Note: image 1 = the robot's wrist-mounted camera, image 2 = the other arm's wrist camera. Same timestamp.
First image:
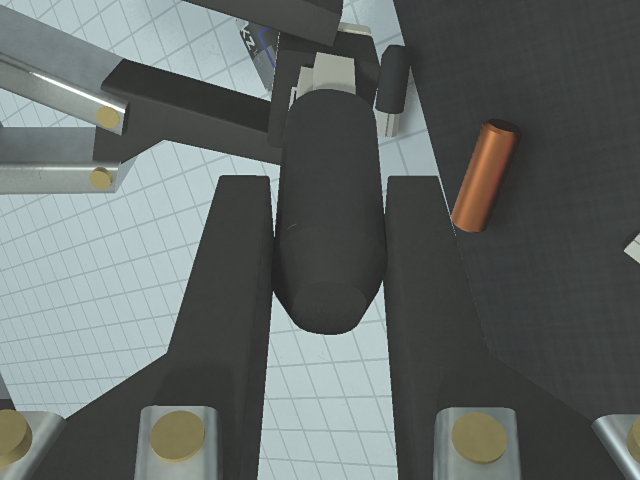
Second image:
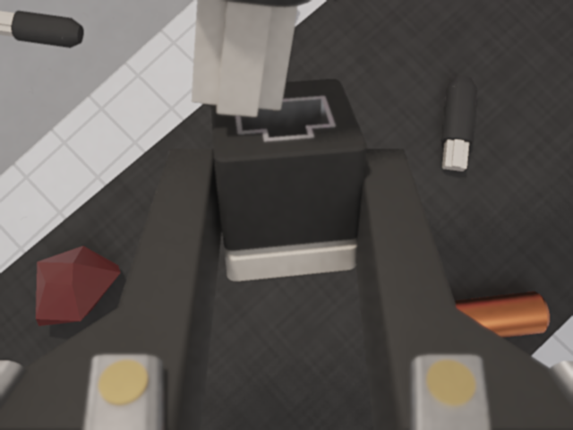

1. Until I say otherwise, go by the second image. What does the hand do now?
Tilt the held Ethernet plug's back end 9.4 degrees left, pivoting on its tip. Move the held Ethernet plug 6.4 mm right. Then slide it straight in.

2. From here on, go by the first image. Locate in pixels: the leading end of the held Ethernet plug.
x=328, y=83

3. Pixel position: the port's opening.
x=322, y=107

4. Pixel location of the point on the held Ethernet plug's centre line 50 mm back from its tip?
x=328, y=293

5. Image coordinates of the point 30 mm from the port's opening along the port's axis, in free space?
x=327, y=188

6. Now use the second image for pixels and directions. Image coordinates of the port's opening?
x=283, y=114

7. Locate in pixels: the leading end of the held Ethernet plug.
x=235, y=94

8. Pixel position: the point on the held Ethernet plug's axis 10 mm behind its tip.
x=243, y=23

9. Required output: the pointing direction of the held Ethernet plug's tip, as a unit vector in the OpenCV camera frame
[-0.15, 0.76, 0.63]

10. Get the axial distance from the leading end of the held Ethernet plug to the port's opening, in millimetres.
3.6 mm

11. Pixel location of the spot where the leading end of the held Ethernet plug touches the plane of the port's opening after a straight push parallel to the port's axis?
x=237, y=117

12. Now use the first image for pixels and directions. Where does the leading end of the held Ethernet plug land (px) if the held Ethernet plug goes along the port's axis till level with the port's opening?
x=328, y=75

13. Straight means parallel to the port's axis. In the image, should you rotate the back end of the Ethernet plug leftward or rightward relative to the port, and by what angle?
Rightward, 2.5°

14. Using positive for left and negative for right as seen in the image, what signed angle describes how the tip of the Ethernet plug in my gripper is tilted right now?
-2.5°
